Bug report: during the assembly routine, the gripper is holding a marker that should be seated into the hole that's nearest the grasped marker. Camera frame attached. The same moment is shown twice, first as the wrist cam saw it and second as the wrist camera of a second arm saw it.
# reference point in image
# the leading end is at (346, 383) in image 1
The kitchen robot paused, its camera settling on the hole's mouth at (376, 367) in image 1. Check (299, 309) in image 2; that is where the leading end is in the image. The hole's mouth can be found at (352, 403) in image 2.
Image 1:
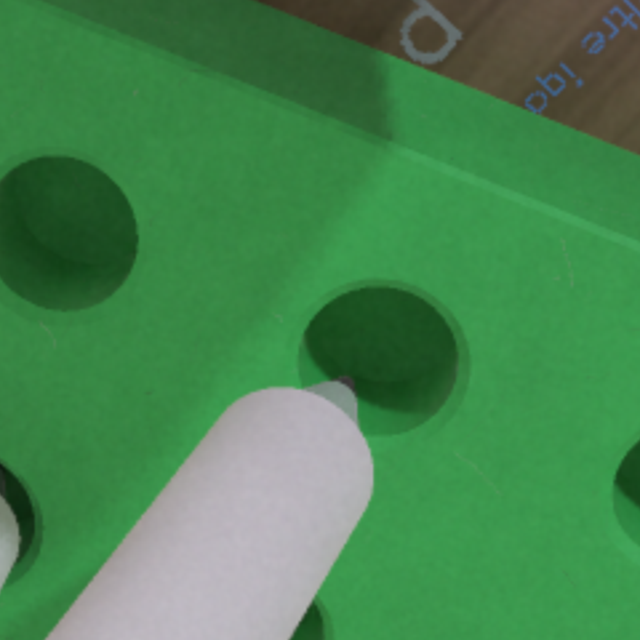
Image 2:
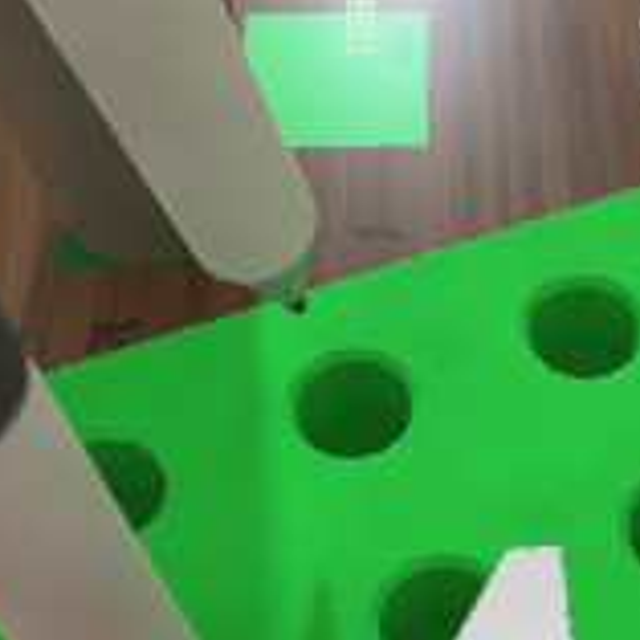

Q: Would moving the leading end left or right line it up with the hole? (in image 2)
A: right

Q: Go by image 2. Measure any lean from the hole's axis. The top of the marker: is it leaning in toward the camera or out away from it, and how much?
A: In toward the camera, 5 degrees

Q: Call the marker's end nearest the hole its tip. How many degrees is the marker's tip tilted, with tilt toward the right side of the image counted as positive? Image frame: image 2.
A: 8°

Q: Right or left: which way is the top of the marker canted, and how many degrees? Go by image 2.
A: Left, 8 degrees

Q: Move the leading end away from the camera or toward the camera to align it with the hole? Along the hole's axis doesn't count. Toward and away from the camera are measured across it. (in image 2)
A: toward

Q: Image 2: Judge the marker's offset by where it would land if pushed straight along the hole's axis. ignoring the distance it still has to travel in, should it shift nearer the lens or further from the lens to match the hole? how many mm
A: nearer the lens, 5.2 mm

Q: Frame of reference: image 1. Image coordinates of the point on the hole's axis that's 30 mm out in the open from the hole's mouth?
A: (355, 466)

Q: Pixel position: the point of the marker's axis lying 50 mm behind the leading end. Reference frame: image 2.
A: (187, 107)

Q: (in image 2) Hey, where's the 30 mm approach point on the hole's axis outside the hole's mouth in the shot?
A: (330, 298)

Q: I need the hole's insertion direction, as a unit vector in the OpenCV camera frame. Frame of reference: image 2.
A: [-0.02, 0.45, 0.89]

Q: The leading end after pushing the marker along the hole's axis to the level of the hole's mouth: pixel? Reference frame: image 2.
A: (318, 385)

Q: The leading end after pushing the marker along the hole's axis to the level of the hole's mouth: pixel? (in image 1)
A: (362, 315)
